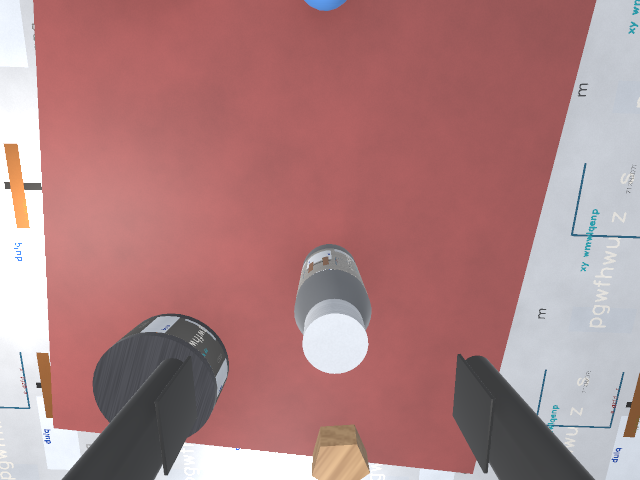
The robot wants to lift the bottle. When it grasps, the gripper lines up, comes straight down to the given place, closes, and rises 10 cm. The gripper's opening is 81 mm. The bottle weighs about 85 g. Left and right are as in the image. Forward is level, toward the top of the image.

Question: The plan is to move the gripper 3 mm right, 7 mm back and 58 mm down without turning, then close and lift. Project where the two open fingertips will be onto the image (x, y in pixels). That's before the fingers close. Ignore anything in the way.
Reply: (247, 323) and (412, 322)

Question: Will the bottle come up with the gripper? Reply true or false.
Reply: true

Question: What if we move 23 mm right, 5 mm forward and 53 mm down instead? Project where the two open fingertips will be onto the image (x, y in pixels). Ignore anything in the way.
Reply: (285, 304) and (458, 302)

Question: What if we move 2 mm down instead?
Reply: (197, 382) and (451, 380)
